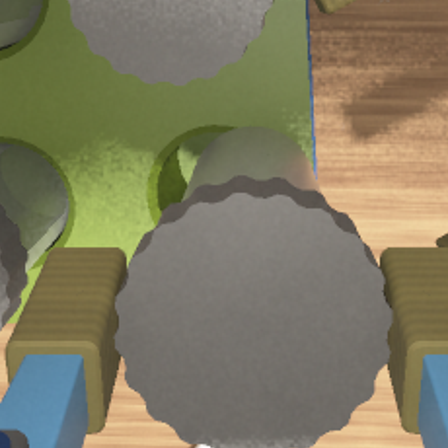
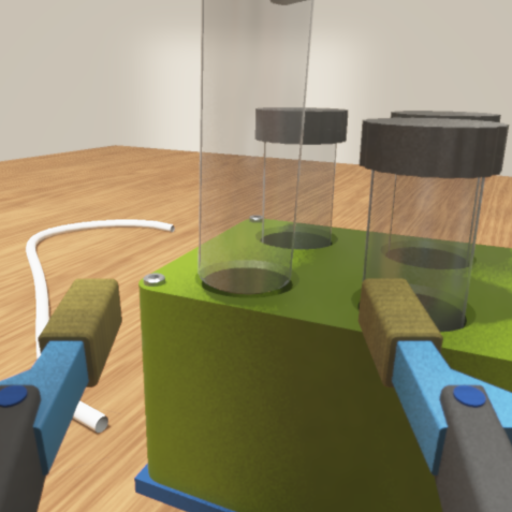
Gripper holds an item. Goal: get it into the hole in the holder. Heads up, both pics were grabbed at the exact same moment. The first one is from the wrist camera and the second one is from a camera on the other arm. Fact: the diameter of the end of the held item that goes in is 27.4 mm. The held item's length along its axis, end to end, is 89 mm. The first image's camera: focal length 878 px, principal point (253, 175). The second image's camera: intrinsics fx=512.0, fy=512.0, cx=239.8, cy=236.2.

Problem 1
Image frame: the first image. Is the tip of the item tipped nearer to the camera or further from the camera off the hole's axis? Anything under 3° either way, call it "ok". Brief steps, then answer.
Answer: Tip at (253, 186)
50 mm back along its center line: (253, 245)
If it were straight, that would be at (237, 263)
The difference has a component of 20.7 px nearer to the camera
At about 5.7 px/mm, that's 20.7 / 5.7 = 3.6 mm
Its rear end leans asin(3.6 / 50) = 4° that way, so its tip points further from the camera
=> Further
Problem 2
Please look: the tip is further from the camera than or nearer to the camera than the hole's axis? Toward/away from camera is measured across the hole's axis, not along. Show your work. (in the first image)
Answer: The first image: tip at (253, 186), hole at (218, 195)
The second image: tip at (244, 275), hole at (247, 277)
Let g be the gap along the axis, d the offset away from the first image's camera, and s the offset to the right in the first image
s ≈ 7.1 mm
In the first image it looks -4.4 mm out along the axis: 0.28 g + 0.96 d - 0.06 s = -4.4
In the second image it looks 0.6 mm out along the axis: 0.93 g + 0.24 d - 0.27 s = 0.6
Solving: g = 4.1 mm, d = -5.3 mm
=> Nearer
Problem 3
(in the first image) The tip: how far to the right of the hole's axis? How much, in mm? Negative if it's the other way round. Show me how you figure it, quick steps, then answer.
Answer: Tip at (253, 186), hole at (218, 195)
Gap along the axis ≈ 4.0 mm
Pushed straight in, it lands at (254, 182)
Its miss has a component of 31.3 px to the right
Scale that way ≈ 4.41 px/mm
Offset = 31.3 / 4.41 = 7.1 mm
=> +7.1
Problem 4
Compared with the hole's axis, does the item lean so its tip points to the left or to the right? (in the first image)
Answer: Left
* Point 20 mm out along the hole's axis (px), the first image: (209, 221)
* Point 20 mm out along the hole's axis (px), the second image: (248, 215)
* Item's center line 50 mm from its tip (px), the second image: (252, 100)
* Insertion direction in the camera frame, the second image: [-0.01, 0.96, 0.28]
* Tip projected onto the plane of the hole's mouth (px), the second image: (244, 287)
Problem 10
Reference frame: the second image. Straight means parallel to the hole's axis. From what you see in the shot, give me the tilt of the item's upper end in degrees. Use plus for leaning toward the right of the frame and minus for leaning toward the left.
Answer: 2°
